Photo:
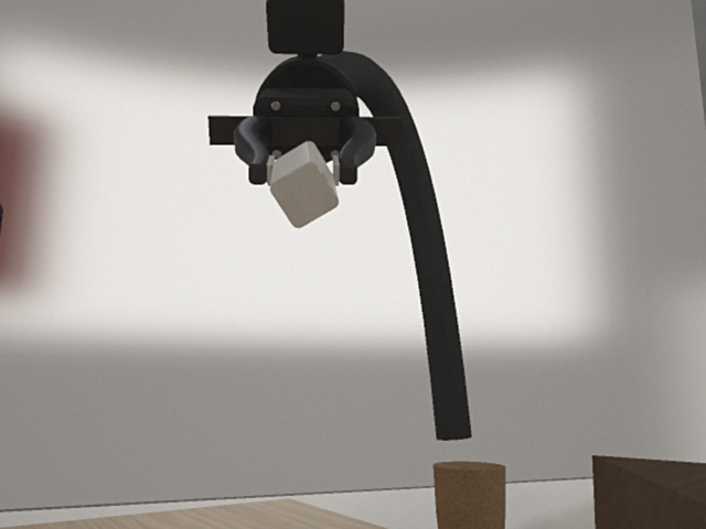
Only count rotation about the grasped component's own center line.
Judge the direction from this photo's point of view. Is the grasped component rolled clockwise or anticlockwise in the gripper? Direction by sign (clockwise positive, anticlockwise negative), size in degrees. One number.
-31
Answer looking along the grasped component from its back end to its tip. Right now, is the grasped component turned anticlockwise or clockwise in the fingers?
Clockwise
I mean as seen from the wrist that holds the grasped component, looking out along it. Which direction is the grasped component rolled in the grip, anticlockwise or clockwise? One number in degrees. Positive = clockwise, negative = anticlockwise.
31
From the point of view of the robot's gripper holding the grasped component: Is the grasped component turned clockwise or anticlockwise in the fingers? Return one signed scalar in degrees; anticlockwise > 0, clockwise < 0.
-31
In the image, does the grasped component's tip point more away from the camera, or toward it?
Toward
